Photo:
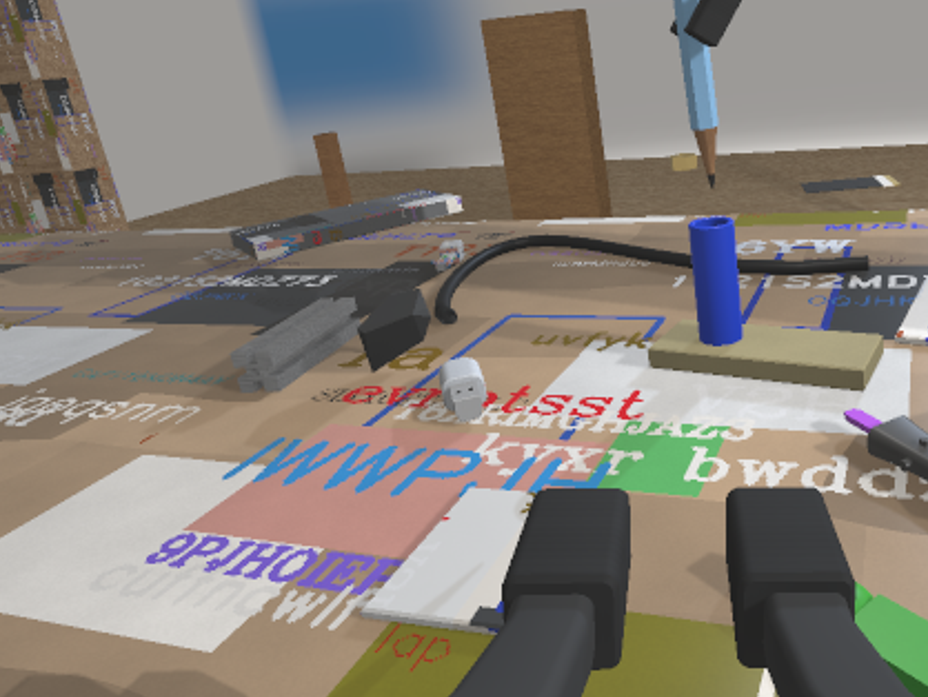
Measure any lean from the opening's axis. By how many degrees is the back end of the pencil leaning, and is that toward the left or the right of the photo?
2°, toward the left.
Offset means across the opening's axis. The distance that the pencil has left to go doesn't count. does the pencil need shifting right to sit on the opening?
no
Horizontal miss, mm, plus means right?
1 mm
